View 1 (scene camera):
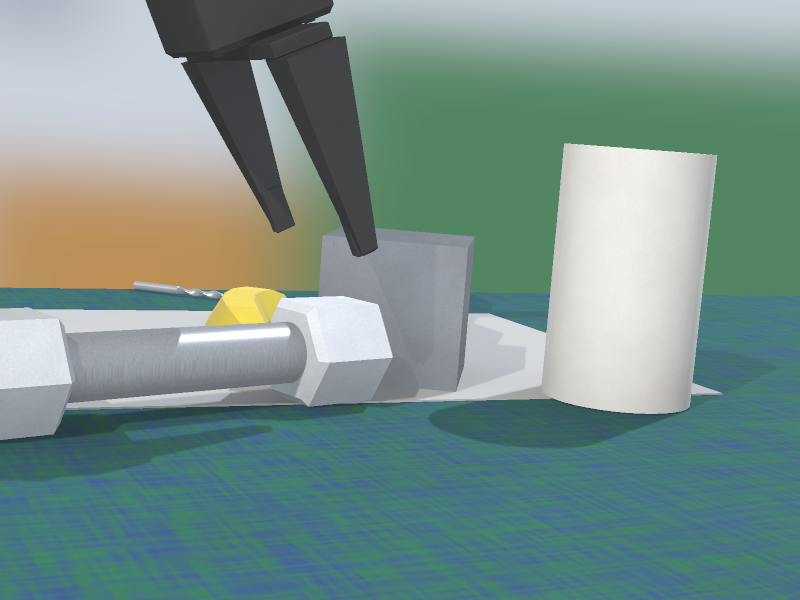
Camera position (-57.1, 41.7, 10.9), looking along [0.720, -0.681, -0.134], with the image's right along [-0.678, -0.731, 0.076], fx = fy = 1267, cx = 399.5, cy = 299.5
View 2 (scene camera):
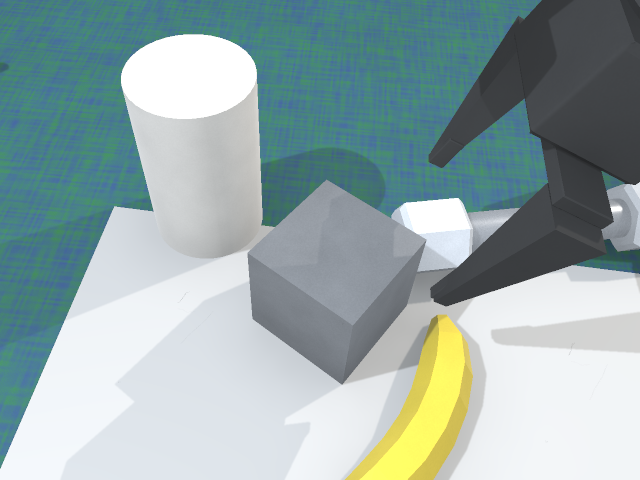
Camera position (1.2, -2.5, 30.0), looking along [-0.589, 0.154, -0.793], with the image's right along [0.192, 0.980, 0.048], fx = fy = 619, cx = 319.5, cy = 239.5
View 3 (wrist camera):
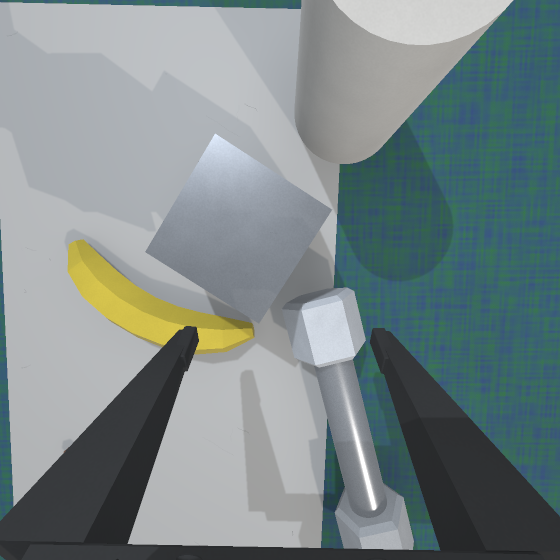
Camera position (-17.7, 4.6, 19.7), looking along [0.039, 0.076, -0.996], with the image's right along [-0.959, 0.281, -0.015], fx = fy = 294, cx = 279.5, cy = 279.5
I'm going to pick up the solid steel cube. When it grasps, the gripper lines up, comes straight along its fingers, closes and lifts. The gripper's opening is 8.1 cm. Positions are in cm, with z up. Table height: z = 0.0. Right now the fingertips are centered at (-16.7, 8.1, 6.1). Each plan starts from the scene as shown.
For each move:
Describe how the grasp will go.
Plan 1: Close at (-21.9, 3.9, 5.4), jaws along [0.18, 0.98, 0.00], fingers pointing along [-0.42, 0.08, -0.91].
A finger hits the cylinder on the way in.
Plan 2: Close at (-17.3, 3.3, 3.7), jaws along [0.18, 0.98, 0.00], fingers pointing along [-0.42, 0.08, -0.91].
A finger hits the solid steel cube on the way in.
